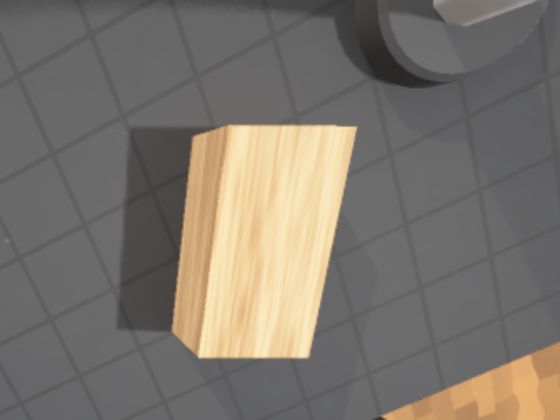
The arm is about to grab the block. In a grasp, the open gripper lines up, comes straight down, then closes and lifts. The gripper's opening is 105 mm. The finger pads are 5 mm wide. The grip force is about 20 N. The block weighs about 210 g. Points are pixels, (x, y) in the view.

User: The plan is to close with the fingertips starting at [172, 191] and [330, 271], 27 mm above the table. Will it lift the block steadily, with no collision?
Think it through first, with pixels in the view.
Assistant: Way in: clear.
The fingers overlap it by 22 mm from their tips.
Width at the pads: 69 mm
Once gripped, the pads press on it about 25° from head-on.
Weight: about 210 g
Center of mass: [249, 245], 7 mm horizontally from the middle of where it's gripped
The pads can hold that.
Answer: Yes.
